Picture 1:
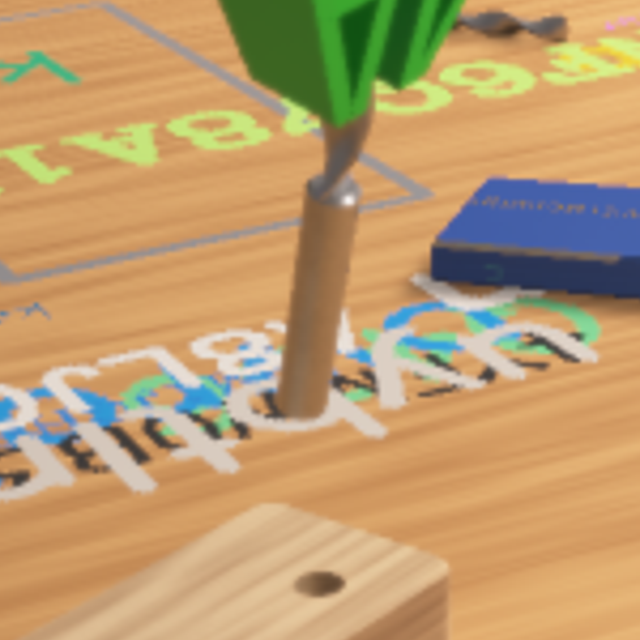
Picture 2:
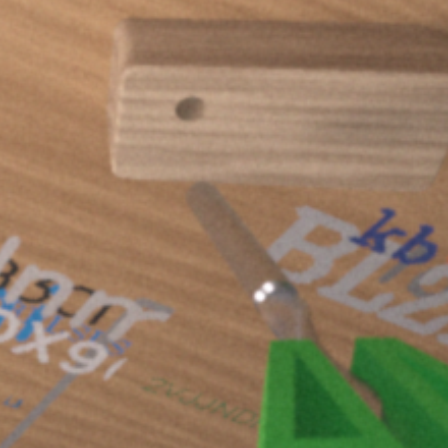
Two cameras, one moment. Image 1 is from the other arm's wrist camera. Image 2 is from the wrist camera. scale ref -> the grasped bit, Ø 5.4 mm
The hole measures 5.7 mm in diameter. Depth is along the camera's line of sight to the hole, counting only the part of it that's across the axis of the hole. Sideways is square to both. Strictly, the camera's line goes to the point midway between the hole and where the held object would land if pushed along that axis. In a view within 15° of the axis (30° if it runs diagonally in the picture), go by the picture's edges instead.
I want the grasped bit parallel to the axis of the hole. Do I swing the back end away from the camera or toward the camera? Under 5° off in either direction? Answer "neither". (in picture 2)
away
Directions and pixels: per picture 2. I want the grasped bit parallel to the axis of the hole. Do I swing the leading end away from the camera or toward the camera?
toward
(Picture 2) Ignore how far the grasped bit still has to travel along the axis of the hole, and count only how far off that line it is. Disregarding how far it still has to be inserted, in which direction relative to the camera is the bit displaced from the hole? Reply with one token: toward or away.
away
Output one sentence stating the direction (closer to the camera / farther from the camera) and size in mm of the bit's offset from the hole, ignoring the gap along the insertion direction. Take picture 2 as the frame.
The bit is 2.2 mm farther from the camera.
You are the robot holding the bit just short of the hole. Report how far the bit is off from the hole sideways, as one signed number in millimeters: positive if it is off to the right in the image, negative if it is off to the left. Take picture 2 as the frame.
-2.1 mm
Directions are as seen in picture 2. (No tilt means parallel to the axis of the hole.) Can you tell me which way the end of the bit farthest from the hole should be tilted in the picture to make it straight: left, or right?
Left
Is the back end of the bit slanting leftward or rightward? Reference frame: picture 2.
It slants rightward.
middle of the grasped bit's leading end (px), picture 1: (300, 407)
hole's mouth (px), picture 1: (319, 584)
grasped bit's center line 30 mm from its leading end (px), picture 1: (337, 162)
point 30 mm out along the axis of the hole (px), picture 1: (311, 319)
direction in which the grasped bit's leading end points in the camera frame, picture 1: [-0.07, 0.67, 0.74]
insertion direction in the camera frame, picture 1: [0.06, 0.85, 0.52]
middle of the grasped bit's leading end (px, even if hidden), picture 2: (200, 194)
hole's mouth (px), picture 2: (191, 109)
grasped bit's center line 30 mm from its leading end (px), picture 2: (288, 315)
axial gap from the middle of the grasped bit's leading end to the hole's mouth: 19.2 mm
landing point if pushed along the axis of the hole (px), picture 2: (182, 121)
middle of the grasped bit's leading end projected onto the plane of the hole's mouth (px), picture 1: (306, 572)
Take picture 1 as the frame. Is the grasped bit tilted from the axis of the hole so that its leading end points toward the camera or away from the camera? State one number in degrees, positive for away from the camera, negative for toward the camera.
16.5
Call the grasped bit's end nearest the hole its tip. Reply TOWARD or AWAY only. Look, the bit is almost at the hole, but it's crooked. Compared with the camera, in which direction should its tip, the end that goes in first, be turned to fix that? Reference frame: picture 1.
TOWARD
